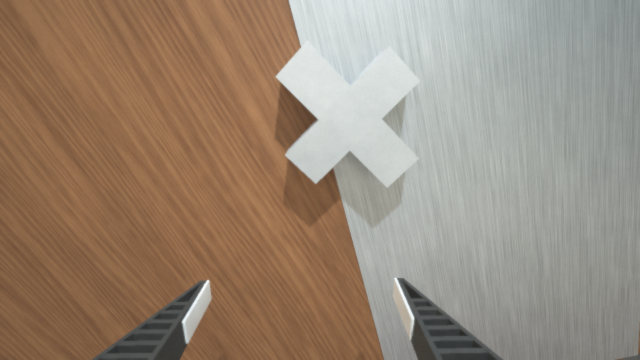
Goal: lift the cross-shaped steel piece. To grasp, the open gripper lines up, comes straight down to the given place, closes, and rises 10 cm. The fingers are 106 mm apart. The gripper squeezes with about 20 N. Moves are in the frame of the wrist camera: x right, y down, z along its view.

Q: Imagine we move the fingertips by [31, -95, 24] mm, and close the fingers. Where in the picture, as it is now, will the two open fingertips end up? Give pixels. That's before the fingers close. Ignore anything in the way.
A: [270, 133] and [430, 131]

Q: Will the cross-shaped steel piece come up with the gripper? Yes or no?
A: Yes

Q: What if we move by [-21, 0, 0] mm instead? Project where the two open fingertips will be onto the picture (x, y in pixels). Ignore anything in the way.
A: [175, 289] and [358, 287]

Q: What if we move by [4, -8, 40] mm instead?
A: [238, 256] and [384, 255]

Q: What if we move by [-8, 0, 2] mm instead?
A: [197, 288] and [378, 286]

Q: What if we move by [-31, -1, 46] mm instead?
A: [192, 263] and [335, 261]

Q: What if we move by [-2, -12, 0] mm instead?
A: [206, 269] and [389, 266]

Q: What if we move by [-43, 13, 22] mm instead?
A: [158, 296] and [319, 294]

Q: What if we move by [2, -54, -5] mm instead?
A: [211, 197] and [399, 195]

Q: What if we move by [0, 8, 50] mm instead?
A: [236, 273] and [376, 271]
